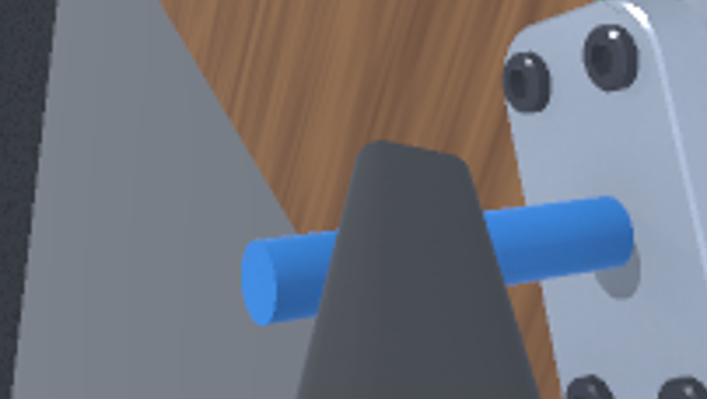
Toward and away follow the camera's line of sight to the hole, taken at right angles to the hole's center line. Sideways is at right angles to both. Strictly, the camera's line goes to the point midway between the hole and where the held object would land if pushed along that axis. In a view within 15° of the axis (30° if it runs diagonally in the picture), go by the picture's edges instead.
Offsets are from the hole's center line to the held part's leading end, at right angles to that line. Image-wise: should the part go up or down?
Down
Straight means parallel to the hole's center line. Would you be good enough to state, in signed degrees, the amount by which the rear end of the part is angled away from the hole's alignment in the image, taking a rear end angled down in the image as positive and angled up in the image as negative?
-2°
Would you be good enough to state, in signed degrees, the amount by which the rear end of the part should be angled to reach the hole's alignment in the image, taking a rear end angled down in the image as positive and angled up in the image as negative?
+2°
